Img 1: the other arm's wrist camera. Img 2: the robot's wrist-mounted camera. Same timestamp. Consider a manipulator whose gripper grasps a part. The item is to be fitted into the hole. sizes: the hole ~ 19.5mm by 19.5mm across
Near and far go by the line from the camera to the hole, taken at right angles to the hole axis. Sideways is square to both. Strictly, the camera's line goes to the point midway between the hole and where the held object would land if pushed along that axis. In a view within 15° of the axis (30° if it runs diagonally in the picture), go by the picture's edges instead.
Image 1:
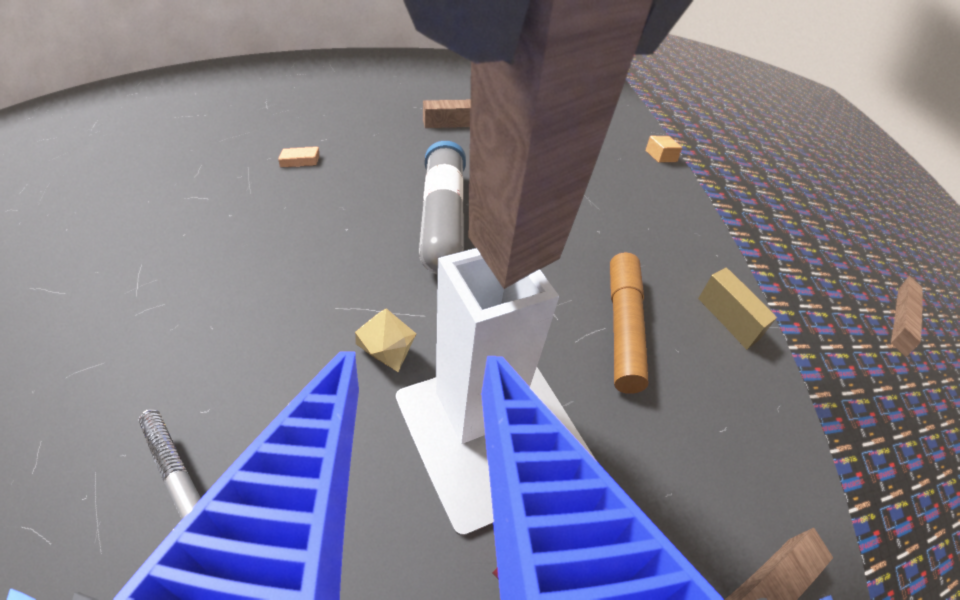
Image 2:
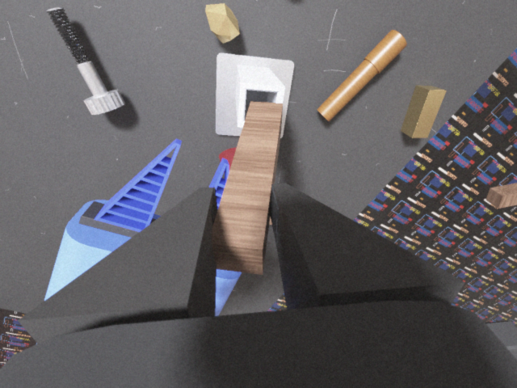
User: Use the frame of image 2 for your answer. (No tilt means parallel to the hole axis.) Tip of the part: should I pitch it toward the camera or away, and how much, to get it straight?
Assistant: Away, 10°

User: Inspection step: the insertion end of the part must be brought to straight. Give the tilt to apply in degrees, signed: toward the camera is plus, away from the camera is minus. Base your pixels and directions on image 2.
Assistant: -10°

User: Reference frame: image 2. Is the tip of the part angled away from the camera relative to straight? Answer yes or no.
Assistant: no

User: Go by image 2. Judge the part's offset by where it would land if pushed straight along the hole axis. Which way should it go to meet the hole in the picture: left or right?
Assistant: Left

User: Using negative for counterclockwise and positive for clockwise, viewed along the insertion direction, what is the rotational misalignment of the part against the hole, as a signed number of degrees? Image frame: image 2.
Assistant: -7°

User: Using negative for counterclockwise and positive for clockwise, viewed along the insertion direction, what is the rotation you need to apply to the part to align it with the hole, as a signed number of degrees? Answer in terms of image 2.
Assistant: +7°

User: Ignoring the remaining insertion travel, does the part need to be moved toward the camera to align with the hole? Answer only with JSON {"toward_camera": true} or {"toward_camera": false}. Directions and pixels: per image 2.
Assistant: {"toward_camera": true}

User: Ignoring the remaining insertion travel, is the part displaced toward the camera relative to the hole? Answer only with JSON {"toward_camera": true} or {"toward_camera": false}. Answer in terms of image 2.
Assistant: {"toward_camera": false}

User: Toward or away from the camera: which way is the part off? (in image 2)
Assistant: Away from the camera

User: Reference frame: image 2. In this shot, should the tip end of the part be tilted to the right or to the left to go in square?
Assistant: It should be tilted to the left.
